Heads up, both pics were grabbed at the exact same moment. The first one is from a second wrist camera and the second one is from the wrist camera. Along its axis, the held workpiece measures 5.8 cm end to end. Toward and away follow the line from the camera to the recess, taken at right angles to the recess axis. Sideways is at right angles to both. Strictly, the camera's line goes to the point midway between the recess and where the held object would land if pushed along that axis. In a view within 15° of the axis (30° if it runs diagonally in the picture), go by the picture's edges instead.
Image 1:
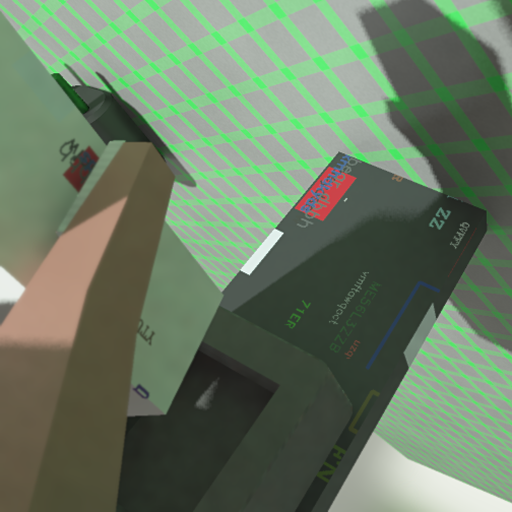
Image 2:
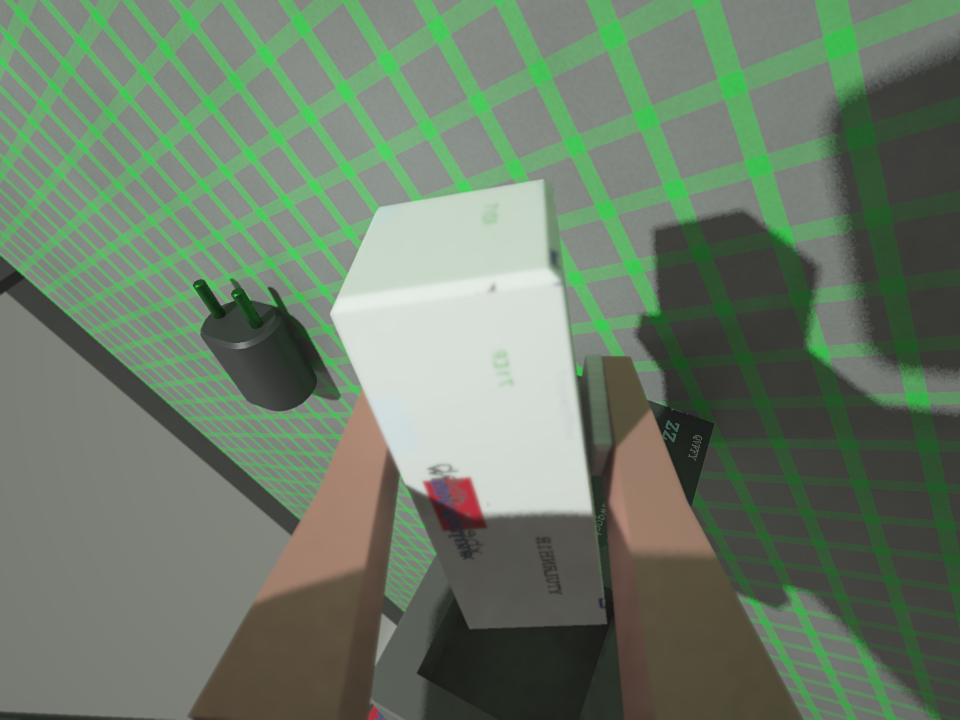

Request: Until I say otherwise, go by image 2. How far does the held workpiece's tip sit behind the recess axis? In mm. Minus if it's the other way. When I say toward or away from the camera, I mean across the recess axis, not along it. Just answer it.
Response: 5.7

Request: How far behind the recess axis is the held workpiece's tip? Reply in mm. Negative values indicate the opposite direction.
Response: 5.7

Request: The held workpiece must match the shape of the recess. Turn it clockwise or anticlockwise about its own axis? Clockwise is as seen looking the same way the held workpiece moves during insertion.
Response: Clockwise

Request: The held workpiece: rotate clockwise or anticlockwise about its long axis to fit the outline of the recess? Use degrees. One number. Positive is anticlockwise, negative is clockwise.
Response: -24

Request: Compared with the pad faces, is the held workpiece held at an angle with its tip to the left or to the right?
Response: Right

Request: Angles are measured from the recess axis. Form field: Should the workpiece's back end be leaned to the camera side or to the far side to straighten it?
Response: The back end should be leaned 9° to the camera side.

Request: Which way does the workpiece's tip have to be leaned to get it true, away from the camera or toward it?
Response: Away

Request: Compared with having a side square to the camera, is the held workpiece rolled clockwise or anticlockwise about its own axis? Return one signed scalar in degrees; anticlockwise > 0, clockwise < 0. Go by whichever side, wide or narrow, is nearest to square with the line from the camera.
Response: -12

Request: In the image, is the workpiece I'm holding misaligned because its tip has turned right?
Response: Yes

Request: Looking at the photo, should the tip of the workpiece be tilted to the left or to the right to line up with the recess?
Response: To the left.
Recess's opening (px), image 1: [165, 423]
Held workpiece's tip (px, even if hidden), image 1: [143, 356]
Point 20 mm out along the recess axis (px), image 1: [103, 384]
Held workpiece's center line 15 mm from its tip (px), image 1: [82, 297]
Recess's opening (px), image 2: [524, 632]
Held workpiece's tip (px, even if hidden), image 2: [536, 566]
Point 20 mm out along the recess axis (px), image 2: [529, 594]
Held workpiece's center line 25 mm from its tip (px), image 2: [509, 462]
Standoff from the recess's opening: 15.8 mm
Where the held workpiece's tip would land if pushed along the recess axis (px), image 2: [531, 599]
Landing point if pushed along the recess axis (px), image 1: [185, 389]
